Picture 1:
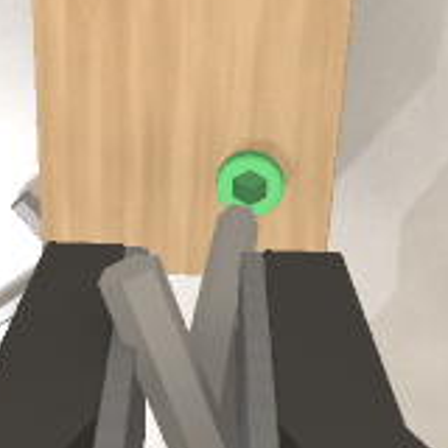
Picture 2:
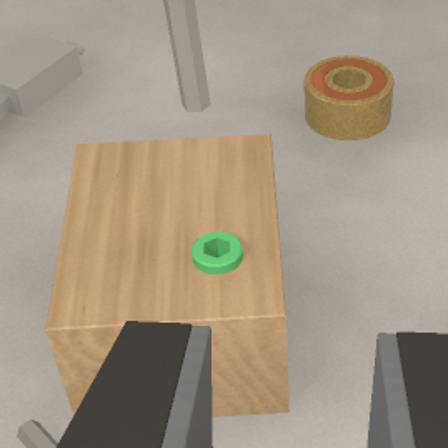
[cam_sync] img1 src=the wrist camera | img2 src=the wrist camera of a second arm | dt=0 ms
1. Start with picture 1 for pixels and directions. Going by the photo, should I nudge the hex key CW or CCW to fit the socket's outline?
Nudge it 22° CW.
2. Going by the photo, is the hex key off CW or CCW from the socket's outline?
It's off 22° CCW.
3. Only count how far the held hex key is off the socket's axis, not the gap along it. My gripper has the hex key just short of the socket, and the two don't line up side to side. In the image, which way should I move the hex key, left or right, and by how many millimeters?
Right, 1 mm
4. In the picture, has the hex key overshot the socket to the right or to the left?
It has overshot to the left.
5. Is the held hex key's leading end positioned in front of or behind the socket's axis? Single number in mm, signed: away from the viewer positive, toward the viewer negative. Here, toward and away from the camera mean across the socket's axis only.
-8
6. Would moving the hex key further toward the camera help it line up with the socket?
No
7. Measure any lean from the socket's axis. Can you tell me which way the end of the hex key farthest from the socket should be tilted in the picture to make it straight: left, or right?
Right
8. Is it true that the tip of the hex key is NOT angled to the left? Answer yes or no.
yes
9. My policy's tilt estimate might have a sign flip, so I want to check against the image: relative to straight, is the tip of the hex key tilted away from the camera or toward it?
The tip is tilted away from the camera.
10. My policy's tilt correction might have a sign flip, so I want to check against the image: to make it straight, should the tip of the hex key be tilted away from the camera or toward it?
The tip should be tilted toward the camera.
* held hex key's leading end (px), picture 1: (238, 221)
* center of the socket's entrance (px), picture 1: (249, 188)
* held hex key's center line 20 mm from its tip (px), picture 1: (224, 291)
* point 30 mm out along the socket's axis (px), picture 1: (245, 283)
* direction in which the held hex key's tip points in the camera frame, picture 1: [0.11, -0.41, 0.90]
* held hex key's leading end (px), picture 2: (196, 106)
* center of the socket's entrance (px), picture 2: (216, 247)
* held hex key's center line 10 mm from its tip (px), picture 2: (188, 57)
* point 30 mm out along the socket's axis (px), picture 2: (203, 125)
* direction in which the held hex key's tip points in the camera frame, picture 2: [0.07, 0.71, 0.71]
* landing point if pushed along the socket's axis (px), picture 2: (209, 221)
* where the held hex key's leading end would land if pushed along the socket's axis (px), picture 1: (243, 138)
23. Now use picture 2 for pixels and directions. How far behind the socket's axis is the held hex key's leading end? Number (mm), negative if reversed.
8
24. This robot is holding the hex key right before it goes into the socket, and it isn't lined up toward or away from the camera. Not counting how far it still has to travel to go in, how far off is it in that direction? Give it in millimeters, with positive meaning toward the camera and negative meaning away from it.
-8 mm
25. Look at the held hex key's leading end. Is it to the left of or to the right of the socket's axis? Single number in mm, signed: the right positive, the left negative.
-1
